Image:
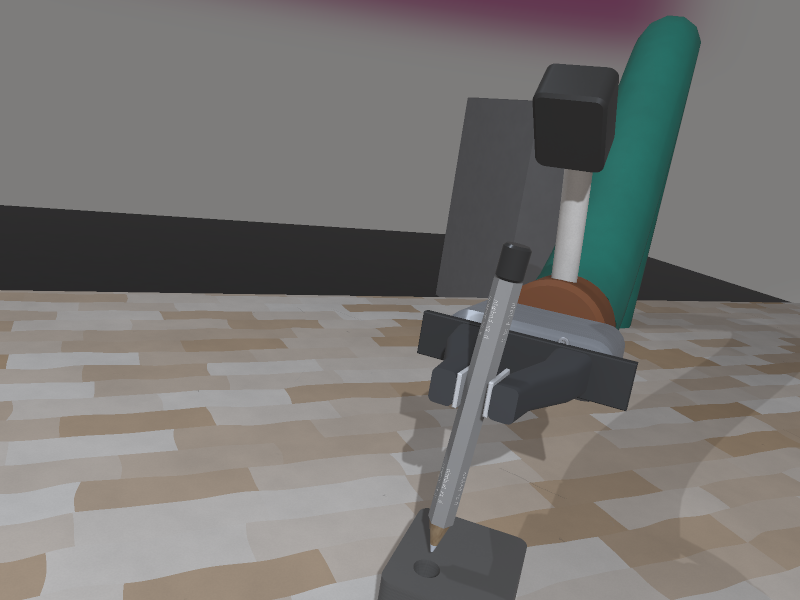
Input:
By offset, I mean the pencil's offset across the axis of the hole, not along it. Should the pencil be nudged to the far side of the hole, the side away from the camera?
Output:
No
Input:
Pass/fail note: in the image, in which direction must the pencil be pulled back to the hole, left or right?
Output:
Left
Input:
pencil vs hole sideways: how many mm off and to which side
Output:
0.7 mm, right
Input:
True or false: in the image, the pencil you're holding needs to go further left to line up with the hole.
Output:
True
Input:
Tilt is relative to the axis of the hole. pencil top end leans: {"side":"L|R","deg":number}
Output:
{"side":"R","deg":4.8}
